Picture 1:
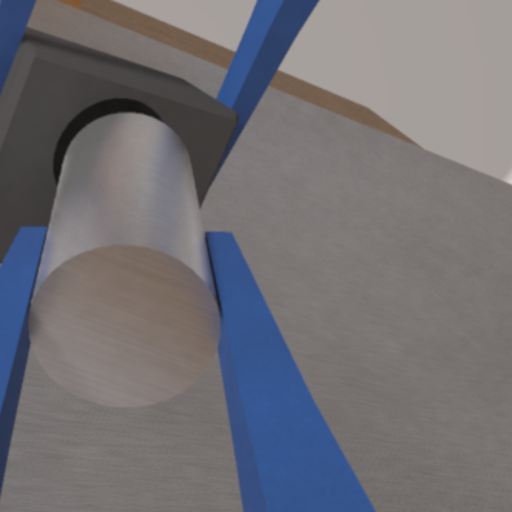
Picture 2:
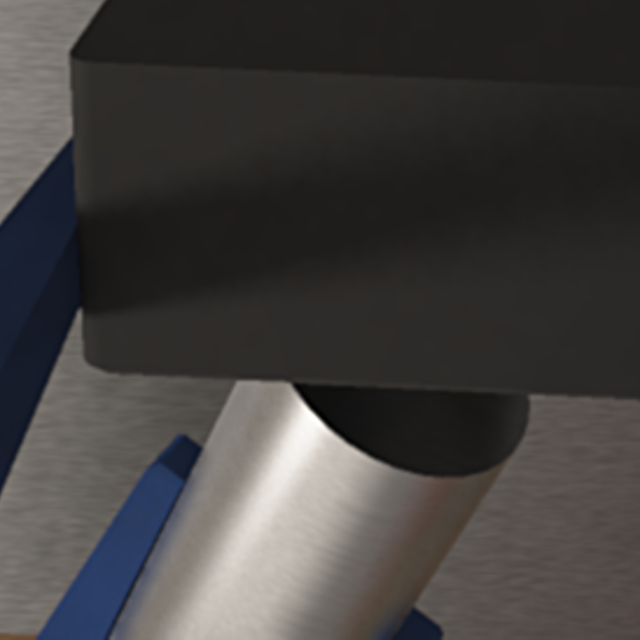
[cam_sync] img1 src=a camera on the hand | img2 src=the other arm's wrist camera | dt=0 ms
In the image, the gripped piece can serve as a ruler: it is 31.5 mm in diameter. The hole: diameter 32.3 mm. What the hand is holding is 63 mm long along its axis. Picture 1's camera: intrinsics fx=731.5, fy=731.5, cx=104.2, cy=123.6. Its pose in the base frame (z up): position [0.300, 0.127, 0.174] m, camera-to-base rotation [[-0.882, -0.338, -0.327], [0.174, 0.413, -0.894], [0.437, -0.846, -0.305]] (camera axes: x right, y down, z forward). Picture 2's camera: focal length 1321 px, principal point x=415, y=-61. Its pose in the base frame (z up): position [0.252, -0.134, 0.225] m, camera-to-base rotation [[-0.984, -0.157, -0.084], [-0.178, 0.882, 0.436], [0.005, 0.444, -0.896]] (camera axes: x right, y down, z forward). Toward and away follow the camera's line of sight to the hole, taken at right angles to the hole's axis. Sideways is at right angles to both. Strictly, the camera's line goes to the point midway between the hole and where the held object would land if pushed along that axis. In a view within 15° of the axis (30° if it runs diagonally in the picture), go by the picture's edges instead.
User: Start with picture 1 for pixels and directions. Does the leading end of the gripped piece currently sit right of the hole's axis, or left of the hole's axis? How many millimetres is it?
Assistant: left, 0.2 mm
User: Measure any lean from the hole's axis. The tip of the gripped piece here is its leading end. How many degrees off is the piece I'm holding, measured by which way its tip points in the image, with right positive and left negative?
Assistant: 17°
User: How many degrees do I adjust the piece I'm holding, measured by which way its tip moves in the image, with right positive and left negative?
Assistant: -17°
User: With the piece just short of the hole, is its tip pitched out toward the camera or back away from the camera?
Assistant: Back away from the camera
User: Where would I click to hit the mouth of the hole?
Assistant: x=112, y=157
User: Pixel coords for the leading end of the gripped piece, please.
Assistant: x=127, y=173
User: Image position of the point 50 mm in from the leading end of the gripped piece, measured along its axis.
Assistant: x=124, y=285
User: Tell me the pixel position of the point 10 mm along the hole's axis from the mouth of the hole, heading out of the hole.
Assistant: x=127, y=172
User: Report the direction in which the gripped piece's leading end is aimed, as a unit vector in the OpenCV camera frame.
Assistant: [0.04, -0.34, 0.94]
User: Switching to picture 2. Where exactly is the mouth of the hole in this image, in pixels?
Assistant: x=410, y=280
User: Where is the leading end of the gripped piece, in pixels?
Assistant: x=404, y=357
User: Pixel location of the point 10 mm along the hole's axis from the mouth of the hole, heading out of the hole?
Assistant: x=406, y=356
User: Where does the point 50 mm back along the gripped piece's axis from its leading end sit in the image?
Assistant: x=253, y=621
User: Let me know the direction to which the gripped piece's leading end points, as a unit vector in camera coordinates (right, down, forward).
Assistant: [0.39, -0.82, -0.42]
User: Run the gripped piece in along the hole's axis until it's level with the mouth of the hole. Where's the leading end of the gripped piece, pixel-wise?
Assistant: x=407, y=279
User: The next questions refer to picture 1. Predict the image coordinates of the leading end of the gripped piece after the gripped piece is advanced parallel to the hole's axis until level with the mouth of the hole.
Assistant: x=111, y=157
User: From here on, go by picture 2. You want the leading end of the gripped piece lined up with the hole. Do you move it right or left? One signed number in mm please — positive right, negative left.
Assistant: 0.3
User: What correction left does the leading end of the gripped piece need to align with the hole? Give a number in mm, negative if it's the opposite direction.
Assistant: -0.3
